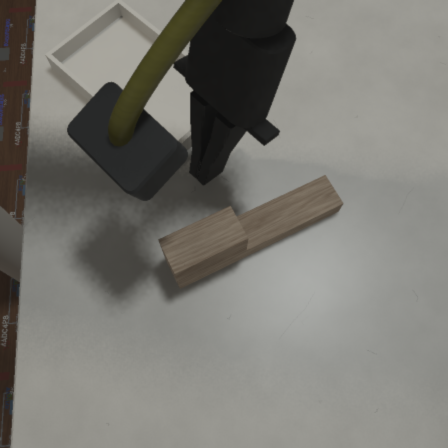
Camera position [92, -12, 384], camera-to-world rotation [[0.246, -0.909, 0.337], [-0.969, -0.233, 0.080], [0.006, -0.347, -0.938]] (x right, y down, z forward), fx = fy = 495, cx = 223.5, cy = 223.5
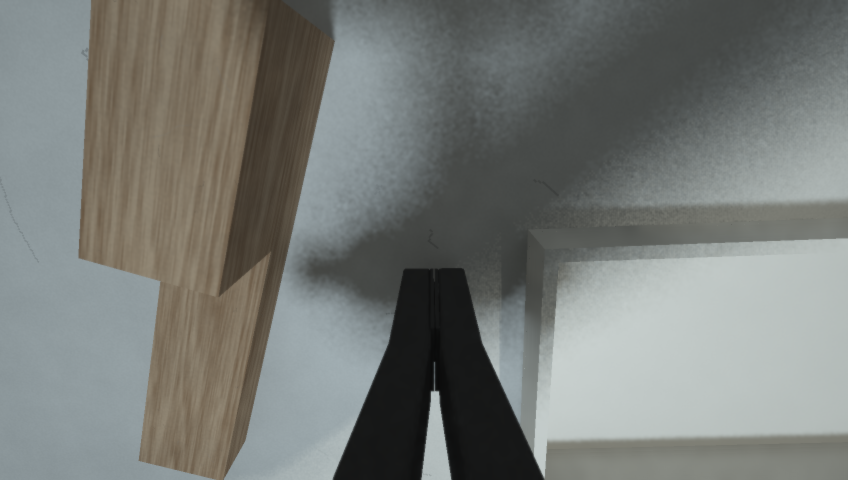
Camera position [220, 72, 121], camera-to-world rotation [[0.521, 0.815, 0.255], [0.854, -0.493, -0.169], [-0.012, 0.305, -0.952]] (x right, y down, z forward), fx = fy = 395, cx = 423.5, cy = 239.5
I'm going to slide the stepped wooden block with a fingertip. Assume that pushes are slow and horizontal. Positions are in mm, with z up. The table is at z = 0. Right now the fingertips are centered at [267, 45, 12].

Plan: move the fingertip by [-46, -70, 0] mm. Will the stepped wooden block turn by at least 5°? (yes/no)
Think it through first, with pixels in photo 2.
The push goes from [433, 299] to [159, 291].
In photo 2, it goes mostly left.
The center of mass is at [220, 228]. Projected to the push's height, it's at [230, 222].
The push's line passes below the center of mass.
Pushing left, below the center of mass, turns it clockwise.
Answer: yes
